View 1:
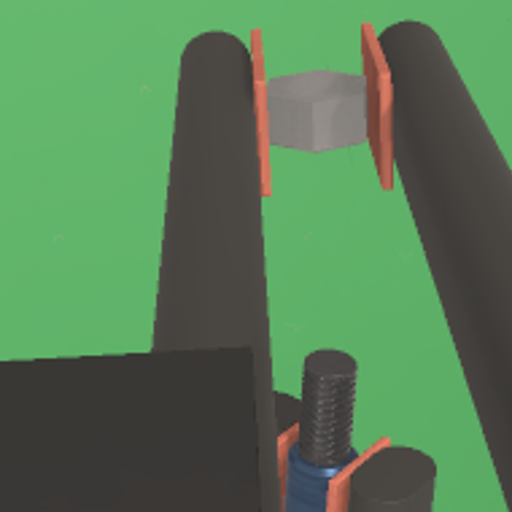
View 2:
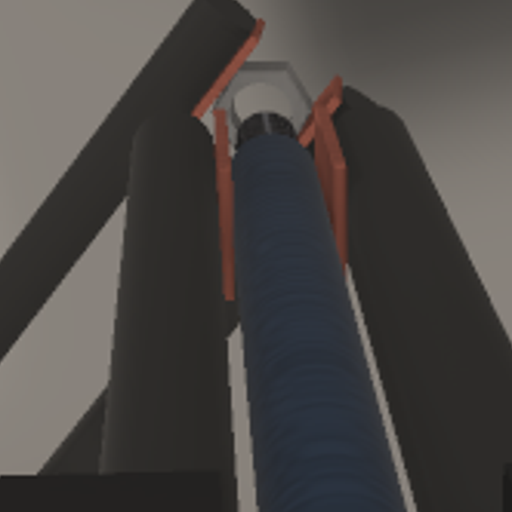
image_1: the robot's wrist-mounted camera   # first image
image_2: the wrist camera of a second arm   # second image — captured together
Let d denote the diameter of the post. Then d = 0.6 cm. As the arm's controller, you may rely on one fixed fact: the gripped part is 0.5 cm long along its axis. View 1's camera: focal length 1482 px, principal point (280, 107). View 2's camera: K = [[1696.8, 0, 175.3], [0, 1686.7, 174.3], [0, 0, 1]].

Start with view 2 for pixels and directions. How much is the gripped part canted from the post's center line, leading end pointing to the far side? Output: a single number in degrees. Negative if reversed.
-1.7

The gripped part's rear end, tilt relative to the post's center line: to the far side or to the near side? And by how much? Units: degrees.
Far side, 1.7 deg

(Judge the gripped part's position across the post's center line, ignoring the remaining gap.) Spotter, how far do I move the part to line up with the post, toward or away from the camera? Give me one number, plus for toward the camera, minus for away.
+5 mm

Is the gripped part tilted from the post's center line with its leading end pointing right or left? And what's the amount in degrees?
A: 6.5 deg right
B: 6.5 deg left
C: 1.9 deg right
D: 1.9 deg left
B

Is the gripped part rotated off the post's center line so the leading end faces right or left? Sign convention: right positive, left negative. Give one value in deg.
-6.5
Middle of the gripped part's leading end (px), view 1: (318, 135)
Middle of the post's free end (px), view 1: (330, 362)
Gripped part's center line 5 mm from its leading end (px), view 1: (316, 86)
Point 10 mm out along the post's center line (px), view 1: (337, 278)
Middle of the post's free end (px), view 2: (265, 140)
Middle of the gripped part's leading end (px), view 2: (260, 113)
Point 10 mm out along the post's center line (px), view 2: (260, 113)
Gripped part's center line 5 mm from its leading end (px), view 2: (264, 102)
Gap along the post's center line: 27 mm
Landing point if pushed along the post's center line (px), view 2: (273, 185)
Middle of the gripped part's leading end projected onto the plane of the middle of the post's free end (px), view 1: (301, 376)
